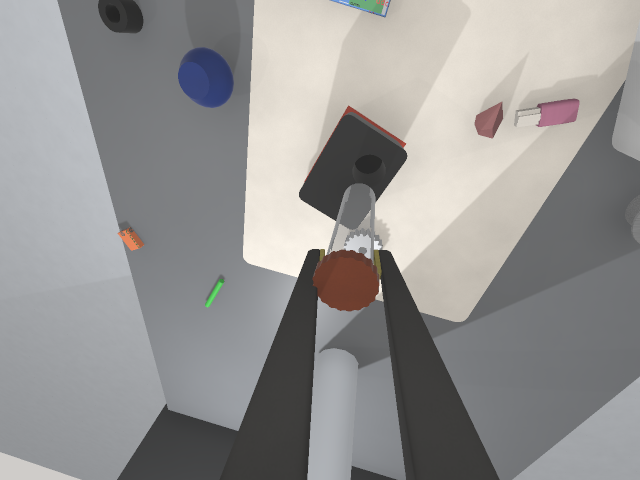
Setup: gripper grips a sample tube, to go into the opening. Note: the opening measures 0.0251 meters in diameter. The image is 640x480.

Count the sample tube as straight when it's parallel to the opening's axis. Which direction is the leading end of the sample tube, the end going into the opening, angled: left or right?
right
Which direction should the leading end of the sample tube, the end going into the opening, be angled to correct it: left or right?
left
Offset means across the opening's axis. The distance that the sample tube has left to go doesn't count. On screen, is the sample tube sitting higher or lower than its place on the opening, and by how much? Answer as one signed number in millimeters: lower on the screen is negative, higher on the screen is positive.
-19 mm
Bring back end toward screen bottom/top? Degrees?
Toward screen top, 4°
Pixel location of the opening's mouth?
(368, 171)
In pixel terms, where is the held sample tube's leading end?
(359, 198)
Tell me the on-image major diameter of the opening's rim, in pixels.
34
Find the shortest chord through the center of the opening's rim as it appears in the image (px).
32
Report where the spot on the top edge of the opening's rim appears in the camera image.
(370, 154)
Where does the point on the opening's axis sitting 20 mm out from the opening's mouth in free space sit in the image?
(369, 177)
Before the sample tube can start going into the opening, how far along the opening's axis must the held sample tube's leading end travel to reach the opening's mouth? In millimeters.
Can't tell exactly when looking along the axis: roughly 0 to 15 mm. A look from the side would help.
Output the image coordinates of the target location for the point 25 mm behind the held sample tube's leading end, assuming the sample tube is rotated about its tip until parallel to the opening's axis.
(358, 208)
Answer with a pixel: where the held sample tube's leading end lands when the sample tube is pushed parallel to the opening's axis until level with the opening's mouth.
(359, 194)
